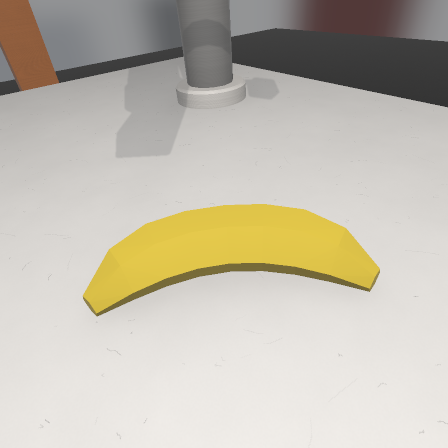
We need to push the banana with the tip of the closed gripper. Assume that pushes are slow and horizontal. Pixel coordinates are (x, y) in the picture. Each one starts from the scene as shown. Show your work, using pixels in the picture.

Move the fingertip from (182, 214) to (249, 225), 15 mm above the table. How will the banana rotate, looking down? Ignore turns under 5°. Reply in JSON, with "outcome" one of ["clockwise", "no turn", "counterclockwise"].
Center of mass: (228, 248)
Looking along the push, its line passes 21 mm left of the center of mass.
Pushing on the left turns it clockwise.
Answer: {"outcome": "clockwise"}

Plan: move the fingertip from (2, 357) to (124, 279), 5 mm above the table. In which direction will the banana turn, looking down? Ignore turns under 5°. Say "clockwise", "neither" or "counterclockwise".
Center of mass: (228, 248)
Looking along the push, its line passes 31 mm left of the center of mass.
Pushing on the left turns it clockwise.
Answer: clockwise
